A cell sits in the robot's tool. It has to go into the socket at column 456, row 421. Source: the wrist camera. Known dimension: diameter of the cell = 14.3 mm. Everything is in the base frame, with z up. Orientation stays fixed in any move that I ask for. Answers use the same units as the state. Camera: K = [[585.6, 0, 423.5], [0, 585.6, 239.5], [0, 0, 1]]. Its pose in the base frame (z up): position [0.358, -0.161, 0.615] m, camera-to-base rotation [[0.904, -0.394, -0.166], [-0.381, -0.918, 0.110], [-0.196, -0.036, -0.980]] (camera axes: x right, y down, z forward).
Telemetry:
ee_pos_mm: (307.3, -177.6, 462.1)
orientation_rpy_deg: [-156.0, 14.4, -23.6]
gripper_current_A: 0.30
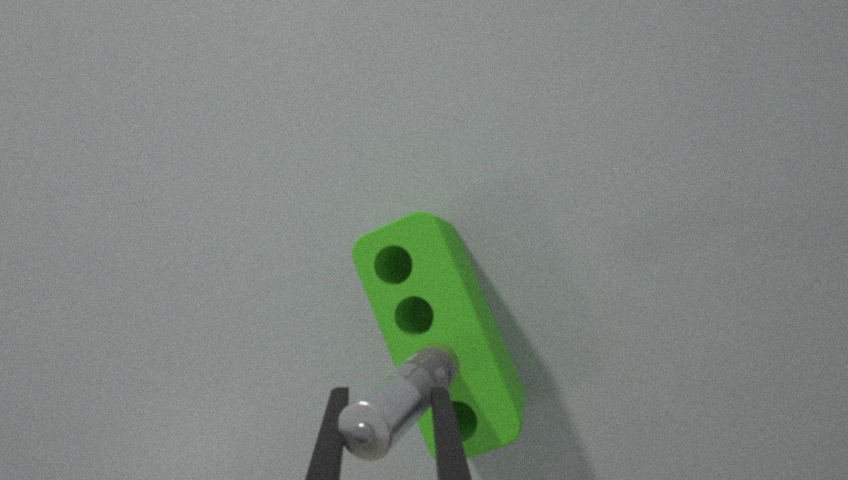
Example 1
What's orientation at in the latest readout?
[-156.0, 14.4, -23.6]

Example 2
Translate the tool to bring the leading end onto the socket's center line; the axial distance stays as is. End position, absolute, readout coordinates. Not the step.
(296.0, -204.0, 462.1)
